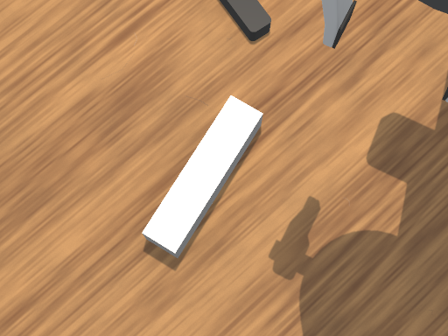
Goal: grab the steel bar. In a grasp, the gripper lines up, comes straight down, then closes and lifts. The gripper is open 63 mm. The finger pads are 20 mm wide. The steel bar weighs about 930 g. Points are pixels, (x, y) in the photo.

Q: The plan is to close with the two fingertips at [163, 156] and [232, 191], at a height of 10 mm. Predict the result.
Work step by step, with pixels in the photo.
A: Way in: clear.
The fingers overlap it by 20 mm from their tips.
Width at the pads: 30 mm
Once gripped, the pads press on it head-on.
Weight: about 930 g
Center of mass: [204, 176], 1 mm horizontally from the middle of where it's gripped
The pads can hold that.
Answer: It's held firmly, and lifts cleanly.
